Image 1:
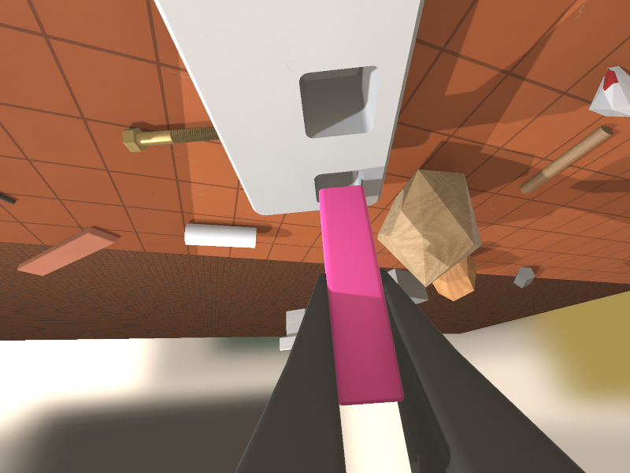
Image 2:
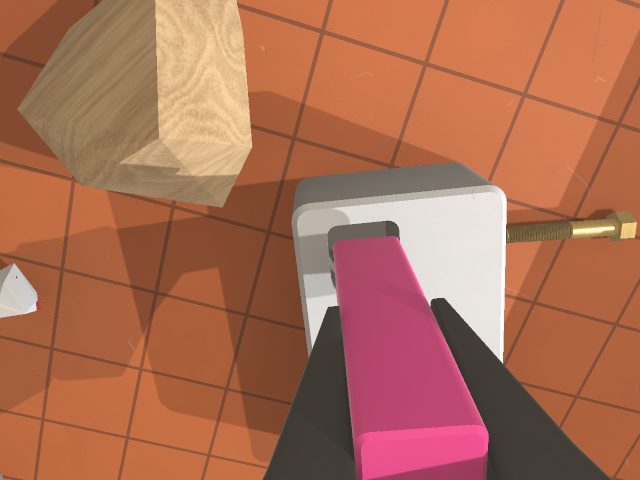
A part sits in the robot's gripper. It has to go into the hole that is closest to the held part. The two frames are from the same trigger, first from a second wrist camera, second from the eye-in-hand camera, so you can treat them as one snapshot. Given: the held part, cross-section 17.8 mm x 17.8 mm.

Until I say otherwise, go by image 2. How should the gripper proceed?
It's lined up and straight, so slide it straight in.
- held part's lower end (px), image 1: [340, 199]
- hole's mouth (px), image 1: [338, 188]
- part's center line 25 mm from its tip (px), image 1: [347, 253]
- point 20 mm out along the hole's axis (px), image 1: [344, 228]
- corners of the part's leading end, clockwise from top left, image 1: [320, 188], [361, 185], [358, 209], [321, 212]
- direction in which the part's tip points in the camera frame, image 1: [-0.06, -0.87, 0.50]
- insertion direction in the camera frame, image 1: [-0.07, -0.88, 0.48]
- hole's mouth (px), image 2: [364, 257]
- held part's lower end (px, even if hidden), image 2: [367, 267]
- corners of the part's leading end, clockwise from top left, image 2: [335, 242], [396, 237], [397, 291], [339, 296]
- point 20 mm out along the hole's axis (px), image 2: [372, 286]
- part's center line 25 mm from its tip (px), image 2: [378, 312]
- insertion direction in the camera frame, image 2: [-0.01, -0.33, 0.94]
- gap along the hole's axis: 0.6 cm
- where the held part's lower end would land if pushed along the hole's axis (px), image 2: [364, 259]
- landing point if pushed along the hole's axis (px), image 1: [339, 187]

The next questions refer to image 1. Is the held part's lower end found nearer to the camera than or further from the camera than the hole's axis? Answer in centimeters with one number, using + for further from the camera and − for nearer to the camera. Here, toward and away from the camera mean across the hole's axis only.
-0.1

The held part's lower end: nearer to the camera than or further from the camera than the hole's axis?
nearer
